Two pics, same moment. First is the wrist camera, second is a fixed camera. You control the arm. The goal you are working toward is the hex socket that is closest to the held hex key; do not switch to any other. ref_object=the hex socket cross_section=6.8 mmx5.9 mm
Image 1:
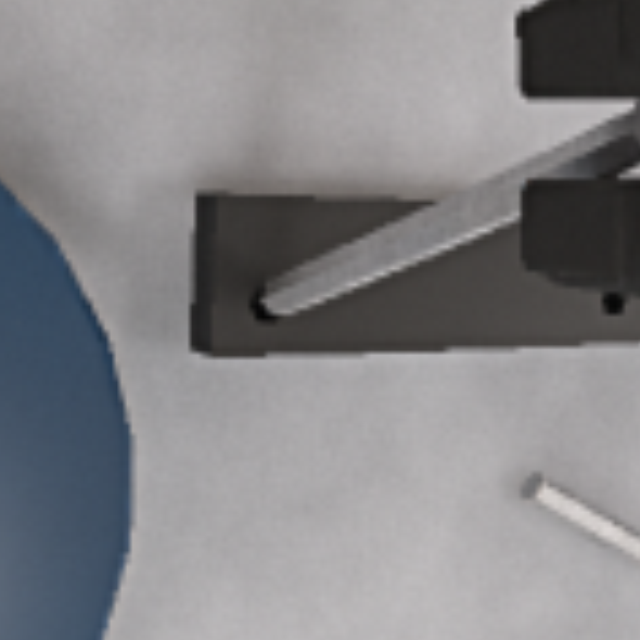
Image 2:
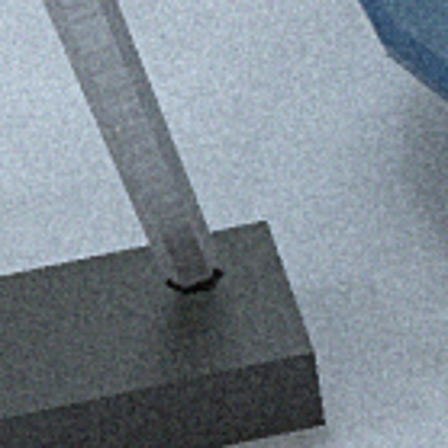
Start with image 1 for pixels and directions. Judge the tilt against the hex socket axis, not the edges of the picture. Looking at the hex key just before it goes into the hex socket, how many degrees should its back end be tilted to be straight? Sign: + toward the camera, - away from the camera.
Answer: +5°
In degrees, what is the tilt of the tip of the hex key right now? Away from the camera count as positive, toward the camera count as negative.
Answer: -5°
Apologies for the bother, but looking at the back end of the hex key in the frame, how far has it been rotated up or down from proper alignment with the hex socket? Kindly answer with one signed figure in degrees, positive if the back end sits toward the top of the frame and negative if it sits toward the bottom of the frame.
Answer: +21°
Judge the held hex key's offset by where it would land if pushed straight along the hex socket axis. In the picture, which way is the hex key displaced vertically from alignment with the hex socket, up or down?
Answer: Up
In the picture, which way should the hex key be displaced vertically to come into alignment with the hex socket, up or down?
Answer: Down
